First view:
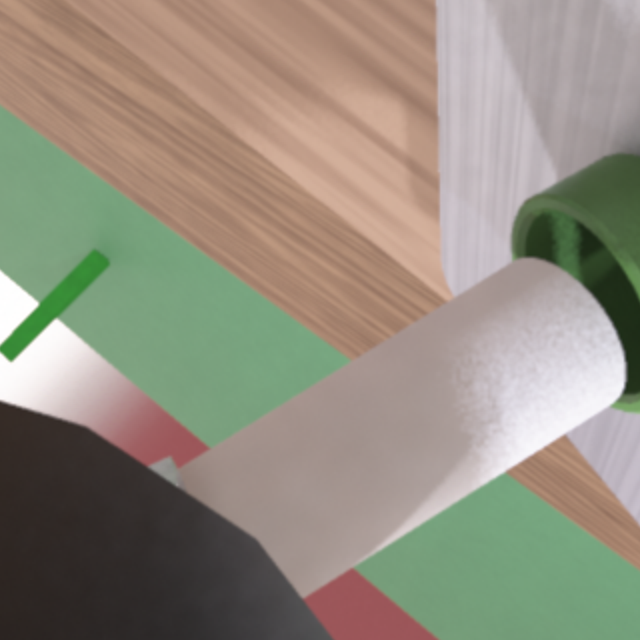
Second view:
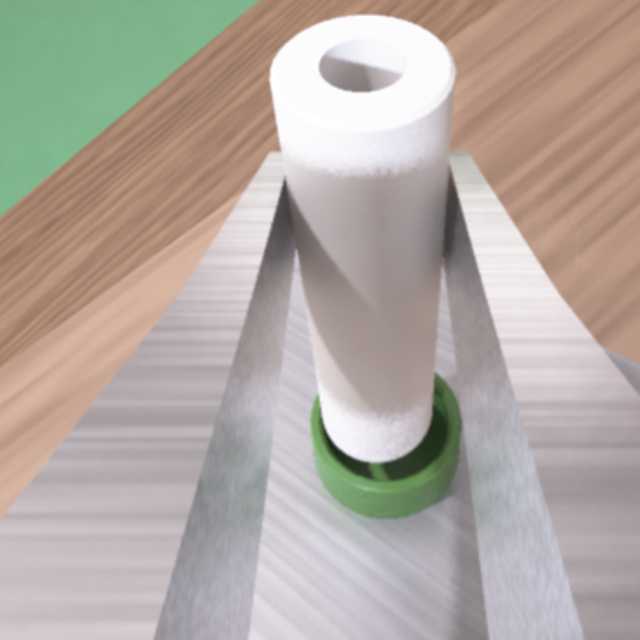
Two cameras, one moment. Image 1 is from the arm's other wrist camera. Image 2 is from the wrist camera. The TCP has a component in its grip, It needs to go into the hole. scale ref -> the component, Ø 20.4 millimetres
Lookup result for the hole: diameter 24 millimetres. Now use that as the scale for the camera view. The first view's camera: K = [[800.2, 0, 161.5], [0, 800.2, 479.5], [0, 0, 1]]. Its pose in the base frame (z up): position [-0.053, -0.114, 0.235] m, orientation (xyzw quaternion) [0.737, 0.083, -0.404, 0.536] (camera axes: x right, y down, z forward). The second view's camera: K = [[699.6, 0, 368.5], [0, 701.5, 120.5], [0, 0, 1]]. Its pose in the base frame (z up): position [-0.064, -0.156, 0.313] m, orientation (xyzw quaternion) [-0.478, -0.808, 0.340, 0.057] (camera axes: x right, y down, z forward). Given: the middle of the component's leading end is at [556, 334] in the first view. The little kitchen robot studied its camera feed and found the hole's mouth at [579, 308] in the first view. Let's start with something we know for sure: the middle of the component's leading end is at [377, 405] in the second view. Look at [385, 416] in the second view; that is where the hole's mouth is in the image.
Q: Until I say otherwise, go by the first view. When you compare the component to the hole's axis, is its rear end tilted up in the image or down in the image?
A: down
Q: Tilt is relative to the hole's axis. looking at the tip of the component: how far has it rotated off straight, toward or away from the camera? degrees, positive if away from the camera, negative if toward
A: +7°
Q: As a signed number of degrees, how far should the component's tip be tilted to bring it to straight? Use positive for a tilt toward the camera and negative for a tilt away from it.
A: +7°
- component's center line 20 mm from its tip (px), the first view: [416, 422]
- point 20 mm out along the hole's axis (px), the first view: [426, 389]
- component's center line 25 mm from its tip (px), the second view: [373, 333]
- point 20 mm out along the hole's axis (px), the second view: [385, 347]
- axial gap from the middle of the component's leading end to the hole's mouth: 4 mm
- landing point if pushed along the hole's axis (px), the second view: [377, 416]
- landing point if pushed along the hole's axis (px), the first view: [583, 320]
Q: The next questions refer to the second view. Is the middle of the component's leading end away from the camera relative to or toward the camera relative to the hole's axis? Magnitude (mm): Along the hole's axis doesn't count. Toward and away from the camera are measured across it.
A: 0 mm
